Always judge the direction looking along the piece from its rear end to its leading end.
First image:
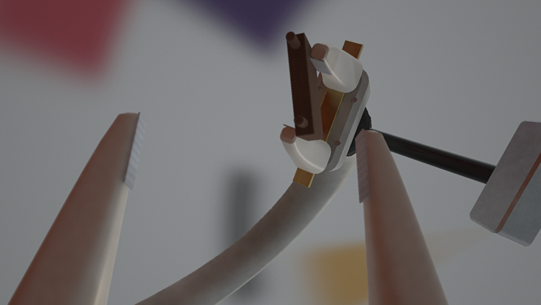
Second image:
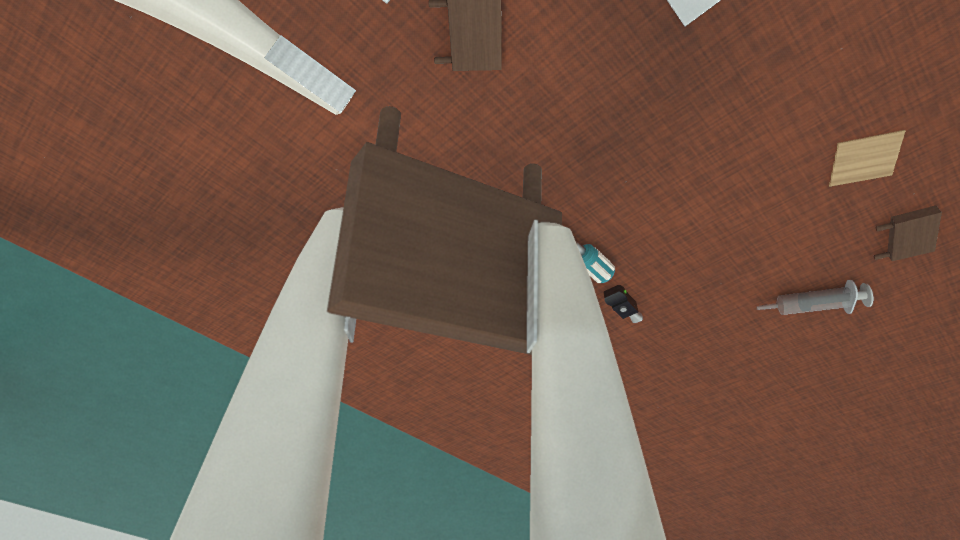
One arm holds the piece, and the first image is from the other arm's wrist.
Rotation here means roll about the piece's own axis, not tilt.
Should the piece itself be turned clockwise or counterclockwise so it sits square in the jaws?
counterclockwise

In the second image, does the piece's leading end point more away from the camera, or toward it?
away
